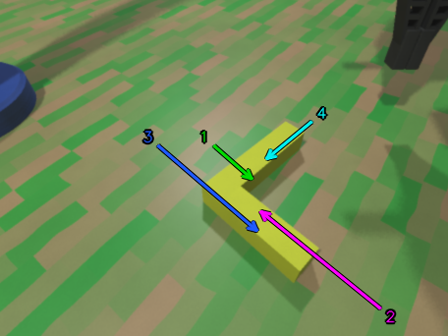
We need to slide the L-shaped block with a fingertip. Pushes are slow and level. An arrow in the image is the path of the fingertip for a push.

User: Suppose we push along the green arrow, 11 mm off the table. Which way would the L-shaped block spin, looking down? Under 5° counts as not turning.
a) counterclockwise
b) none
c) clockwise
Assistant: b
